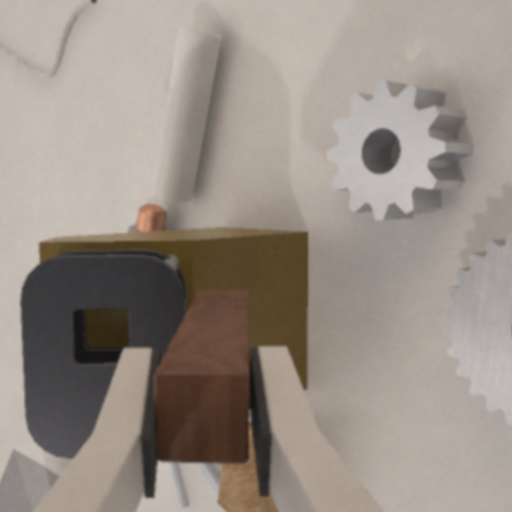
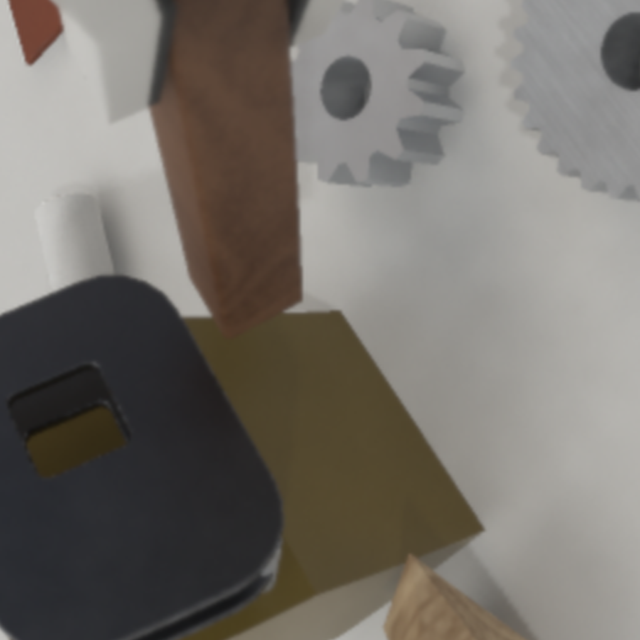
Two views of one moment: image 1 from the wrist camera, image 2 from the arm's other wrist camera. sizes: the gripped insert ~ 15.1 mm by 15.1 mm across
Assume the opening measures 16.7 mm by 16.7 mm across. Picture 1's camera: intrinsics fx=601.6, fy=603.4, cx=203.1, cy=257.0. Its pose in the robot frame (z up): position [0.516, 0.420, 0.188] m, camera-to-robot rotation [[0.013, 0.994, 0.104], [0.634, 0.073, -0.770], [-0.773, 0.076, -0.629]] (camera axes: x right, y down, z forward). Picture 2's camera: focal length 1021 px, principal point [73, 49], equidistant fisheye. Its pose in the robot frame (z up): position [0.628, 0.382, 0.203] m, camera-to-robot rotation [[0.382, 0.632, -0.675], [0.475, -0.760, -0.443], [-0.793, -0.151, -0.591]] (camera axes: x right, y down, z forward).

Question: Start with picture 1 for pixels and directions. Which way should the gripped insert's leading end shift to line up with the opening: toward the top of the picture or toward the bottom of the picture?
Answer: down
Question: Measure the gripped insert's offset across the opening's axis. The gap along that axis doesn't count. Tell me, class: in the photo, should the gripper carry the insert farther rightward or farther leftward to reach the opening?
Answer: It should carry it farther leftward.
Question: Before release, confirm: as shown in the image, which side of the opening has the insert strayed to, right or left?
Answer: Right
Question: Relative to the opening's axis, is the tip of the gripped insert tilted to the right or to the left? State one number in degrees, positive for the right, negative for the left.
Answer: 4
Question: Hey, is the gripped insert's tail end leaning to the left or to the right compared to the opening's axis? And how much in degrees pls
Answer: left, 4 deg
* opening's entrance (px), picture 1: [101, 336]
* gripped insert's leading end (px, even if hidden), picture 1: [223, 315]
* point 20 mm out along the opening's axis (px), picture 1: [88, 354]
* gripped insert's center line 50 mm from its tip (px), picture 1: [212, 363]
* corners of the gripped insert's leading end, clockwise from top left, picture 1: [198, 291], [247, 291], [247, 339], [199, 339]
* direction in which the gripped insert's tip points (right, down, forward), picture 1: [0.08, -0.11, 0.99]
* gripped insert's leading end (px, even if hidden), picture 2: [245, 287]
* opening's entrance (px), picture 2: [67, 418]
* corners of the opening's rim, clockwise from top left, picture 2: [3, 397], [94, 358], [135, 440], [39, 481]
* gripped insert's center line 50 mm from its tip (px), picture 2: [219, 108]
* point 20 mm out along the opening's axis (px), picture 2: [49, 367]
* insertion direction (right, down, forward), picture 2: [0.13, 0.68, 0.72]
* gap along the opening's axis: 4.0 mm
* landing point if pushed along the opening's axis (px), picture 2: [245, 299]
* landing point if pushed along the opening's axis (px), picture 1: [222, 312]
